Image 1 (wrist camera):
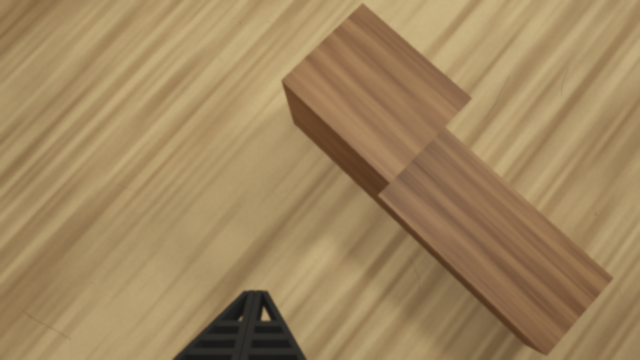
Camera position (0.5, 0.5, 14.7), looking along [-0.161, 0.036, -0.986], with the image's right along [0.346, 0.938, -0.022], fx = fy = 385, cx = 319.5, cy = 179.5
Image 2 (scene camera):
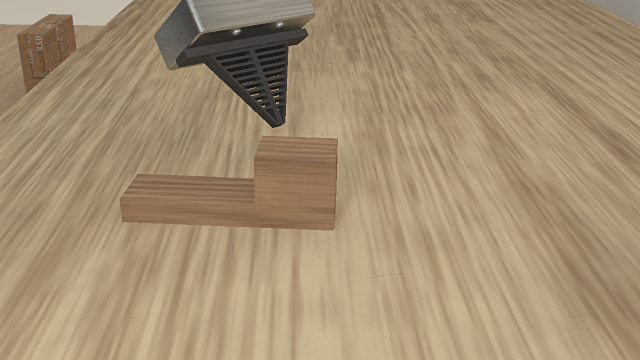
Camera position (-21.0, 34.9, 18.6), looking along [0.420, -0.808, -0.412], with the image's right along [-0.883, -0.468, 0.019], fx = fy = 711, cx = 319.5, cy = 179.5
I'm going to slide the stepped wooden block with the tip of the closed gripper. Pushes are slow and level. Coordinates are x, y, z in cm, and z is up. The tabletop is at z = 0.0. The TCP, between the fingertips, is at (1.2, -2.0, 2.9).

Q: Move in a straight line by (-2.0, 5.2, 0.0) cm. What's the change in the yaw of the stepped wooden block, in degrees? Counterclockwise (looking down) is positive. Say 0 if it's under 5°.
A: 0
